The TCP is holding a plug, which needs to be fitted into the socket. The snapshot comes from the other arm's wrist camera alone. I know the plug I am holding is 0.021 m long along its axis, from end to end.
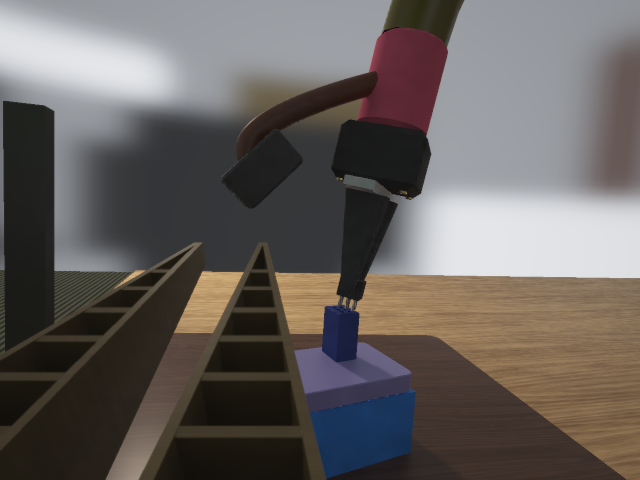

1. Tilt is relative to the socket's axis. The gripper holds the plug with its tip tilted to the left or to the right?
The tip is tilted to the left.
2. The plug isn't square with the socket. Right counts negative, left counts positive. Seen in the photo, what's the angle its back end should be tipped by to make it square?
10°
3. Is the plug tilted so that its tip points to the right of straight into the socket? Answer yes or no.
no
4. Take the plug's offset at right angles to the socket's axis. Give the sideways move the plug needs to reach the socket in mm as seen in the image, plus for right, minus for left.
-3.2 mm
